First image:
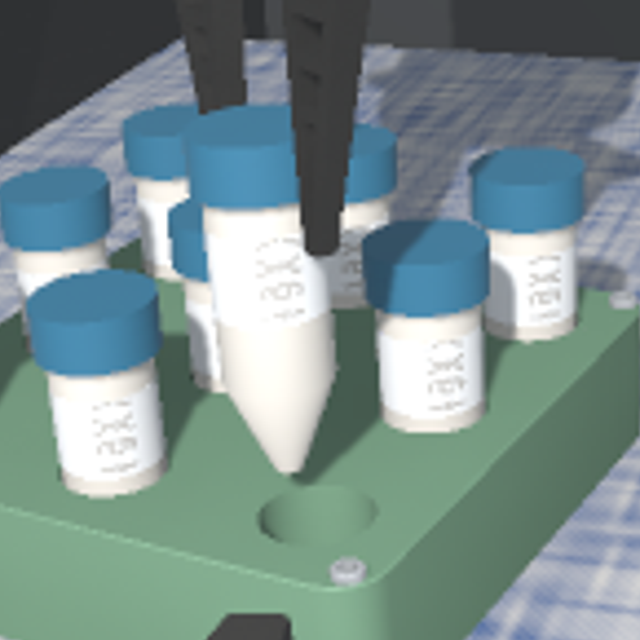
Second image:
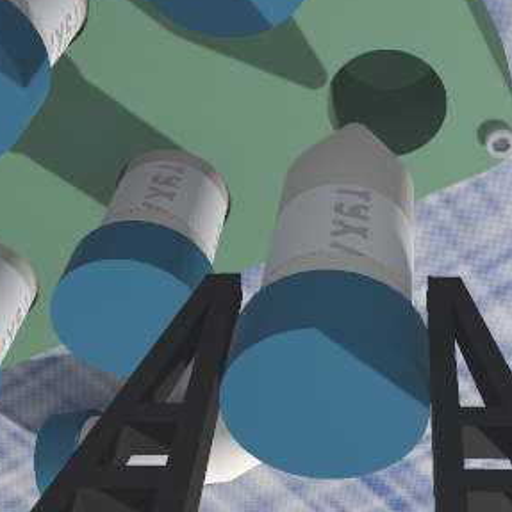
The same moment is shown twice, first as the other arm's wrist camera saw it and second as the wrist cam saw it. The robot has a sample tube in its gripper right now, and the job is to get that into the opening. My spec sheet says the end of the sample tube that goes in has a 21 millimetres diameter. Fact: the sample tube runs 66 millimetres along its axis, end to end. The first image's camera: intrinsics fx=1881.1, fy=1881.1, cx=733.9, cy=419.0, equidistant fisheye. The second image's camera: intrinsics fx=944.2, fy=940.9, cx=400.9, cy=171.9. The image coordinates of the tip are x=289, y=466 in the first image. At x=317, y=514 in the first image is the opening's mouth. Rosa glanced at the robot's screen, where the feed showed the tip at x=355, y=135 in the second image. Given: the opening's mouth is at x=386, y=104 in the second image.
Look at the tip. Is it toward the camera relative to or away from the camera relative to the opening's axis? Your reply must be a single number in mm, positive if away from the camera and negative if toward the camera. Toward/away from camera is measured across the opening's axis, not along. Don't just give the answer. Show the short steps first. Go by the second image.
The second image: tip at x=355, y=135, opening at x=386, y=104
The first image: tip at x=289, y=466, opening at x=317, y=514
Let g be the gap along the axis, d the offset away from the second image's camera, and s the offset to the right in the second image
s ≈ -5.3 mm
In the second image it looks 5.6 mm out along the axis: 0.46 g + 0.89 d + 0.03 s = 5.6
In the first image it looks 9.3 mm out along the axis: 0.87 g - 0.23 d - 0.44 s = 9.3
Solving: g = 8.6 mm, d = 2.1 mm
So: 2.1
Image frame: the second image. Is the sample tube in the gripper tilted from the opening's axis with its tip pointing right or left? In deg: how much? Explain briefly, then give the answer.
Tip at x=355, y=135
50 mm back along its center line: x=334, y=321
If it were straight, that would be at x=341, y=320
The difference has a component of 7.0 px left
At about 7.54 px/mm, that's 7.0 / 7.54 = 0.9 mm
Its rear end leans asin(0.9 / 50) = 1° that way, so its tip points right
So: right, 1 deg
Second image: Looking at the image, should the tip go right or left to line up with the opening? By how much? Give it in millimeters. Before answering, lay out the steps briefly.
Tip at x=355, y=135, opening at x=386, y=104
Gap along the axis ≈ 8.5 mm
Pushed straight in, it lands at x=357, y=113
Its miss has a component of 28.9 px left
Scale that way ≈ 5.41 px/mm
Offset = 28.9 / 5.41 = 5.3 mm
So: right, 5.3 mm
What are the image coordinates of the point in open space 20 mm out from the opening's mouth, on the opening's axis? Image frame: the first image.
x=308, y=418
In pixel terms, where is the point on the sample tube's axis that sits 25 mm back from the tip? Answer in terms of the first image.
x=275, y=342
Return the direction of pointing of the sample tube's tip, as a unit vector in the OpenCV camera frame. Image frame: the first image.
[-0.01, 0.89, 0.45]
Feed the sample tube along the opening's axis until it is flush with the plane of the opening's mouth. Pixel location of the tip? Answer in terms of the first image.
x=293, y=506
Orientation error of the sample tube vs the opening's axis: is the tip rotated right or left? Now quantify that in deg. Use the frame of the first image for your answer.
right, 1 deg
